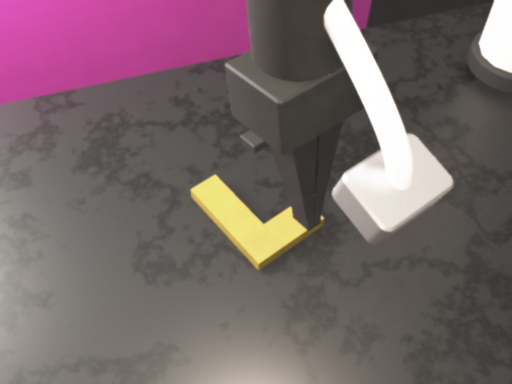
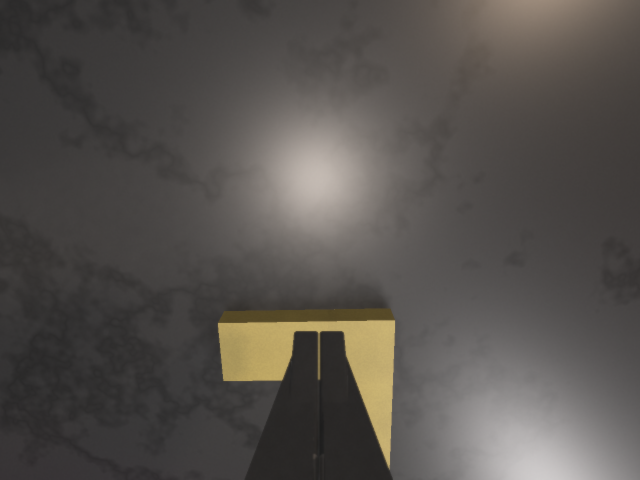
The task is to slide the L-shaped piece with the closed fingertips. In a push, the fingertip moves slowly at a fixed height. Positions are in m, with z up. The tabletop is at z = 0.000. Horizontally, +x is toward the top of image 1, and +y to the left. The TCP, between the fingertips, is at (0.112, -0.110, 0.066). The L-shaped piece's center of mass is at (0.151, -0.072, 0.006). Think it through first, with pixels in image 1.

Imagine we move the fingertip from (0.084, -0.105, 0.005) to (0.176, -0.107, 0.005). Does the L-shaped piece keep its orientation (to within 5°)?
Center of mass: (254, 221)
Path: (296, 292) to (293, 199)
Looking along the push, its line passes 0.035 m right of the center of mass.
Pushing on the right turns it counterclockwise.
Answer: No.
